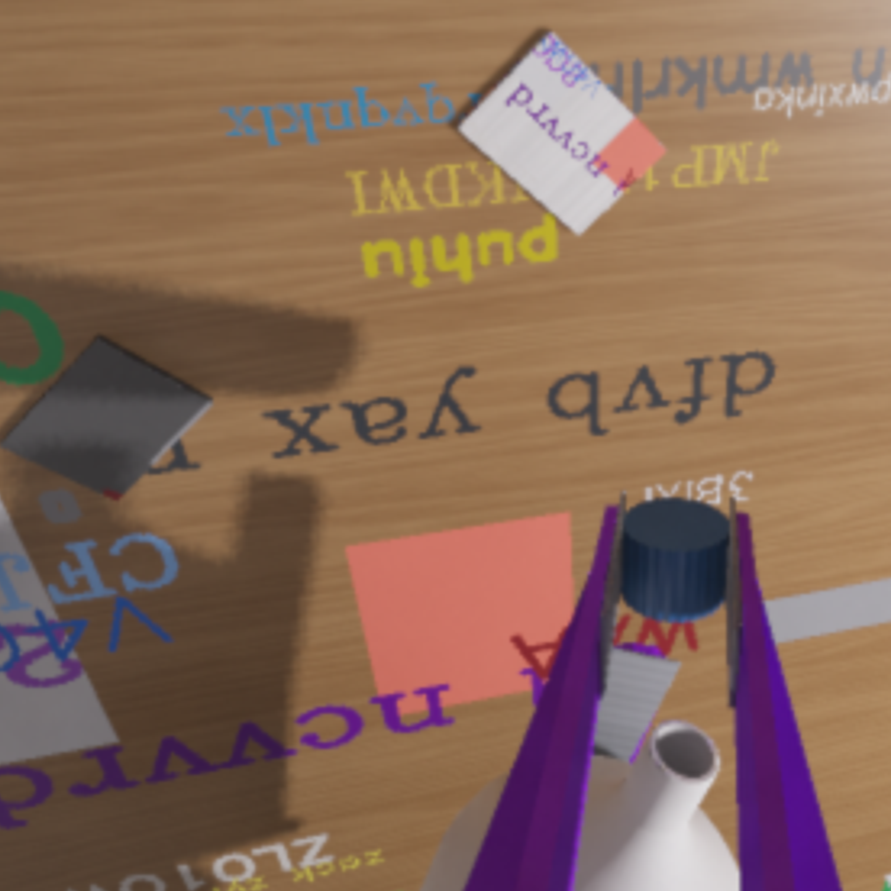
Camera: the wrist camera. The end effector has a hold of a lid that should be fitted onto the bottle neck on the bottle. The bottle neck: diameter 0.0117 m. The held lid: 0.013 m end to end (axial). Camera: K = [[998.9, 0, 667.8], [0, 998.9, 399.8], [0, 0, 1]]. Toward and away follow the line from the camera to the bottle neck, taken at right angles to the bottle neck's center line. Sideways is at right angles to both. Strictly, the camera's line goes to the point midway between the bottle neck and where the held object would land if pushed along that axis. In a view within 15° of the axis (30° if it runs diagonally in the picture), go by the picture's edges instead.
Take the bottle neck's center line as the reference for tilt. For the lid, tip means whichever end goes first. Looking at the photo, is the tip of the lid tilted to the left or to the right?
To the right.
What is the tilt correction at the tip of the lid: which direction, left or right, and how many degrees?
Left, 19.8°
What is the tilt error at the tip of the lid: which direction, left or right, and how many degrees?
Right, 19.8°
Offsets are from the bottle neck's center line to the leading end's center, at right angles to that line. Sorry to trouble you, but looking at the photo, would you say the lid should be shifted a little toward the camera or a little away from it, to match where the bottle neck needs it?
toward
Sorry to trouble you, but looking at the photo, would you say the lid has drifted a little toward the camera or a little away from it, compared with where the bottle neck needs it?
away
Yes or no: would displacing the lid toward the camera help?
Yes
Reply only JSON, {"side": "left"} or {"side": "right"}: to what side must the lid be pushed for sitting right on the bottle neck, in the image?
{"side": "right"}
